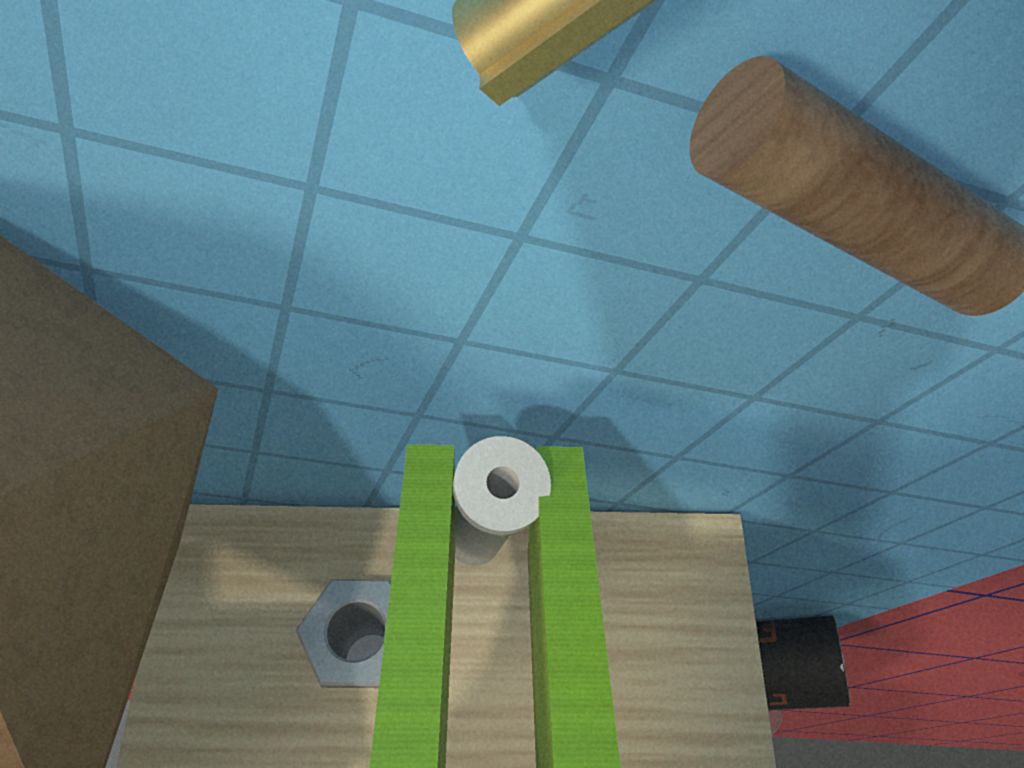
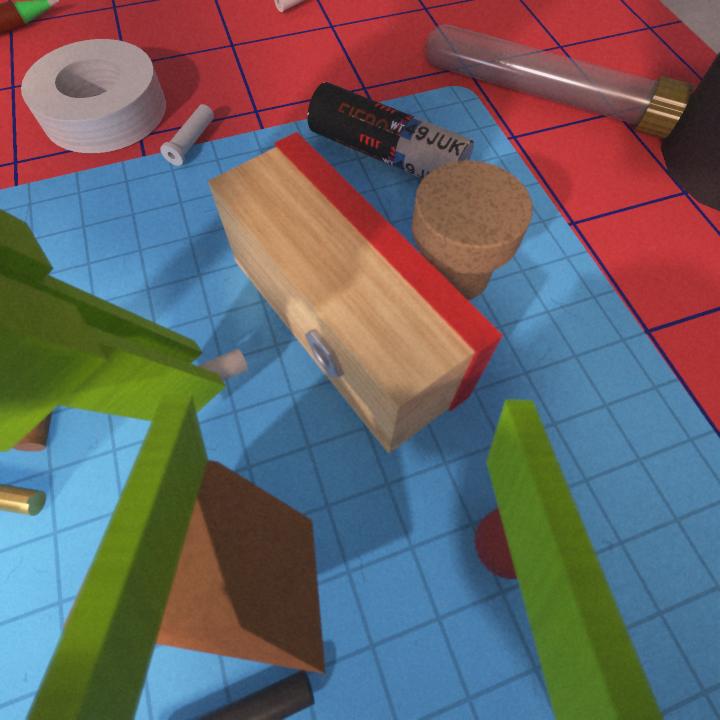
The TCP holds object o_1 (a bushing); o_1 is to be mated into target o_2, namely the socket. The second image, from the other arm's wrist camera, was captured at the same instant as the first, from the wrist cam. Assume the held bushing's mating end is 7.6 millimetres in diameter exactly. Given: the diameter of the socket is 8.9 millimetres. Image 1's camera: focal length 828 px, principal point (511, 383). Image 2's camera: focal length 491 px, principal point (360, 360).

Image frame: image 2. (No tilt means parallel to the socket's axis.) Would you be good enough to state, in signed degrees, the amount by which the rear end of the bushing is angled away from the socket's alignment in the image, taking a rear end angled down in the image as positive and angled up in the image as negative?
-9°
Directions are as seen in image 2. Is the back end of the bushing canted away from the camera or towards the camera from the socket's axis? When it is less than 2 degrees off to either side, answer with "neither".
Towards
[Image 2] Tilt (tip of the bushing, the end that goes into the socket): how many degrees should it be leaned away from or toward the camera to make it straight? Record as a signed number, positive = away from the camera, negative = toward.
-4°
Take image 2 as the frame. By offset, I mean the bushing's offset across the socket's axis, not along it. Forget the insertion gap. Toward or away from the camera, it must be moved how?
Toward the camera
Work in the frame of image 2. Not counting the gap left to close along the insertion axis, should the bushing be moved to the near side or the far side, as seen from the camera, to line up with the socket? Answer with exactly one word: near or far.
near
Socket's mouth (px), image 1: (355, 630)
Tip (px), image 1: (474, 538)
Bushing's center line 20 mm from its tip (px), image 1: (491, 505)
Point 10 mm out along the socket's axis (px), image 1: (347, 613)
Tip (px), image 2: (242, 359)
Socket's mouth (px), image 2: (321, 355)
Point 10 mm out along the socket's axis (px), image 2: (293, 373)
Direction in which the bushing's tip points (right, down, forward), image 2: [0.85, -0.40, 0.36]
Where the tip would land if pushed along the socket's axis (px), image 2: (291, 329)
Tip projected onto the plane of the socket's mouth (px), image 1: (473, 577)
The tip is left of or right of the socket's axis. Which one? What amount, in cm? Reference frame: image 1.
1.96 cm right
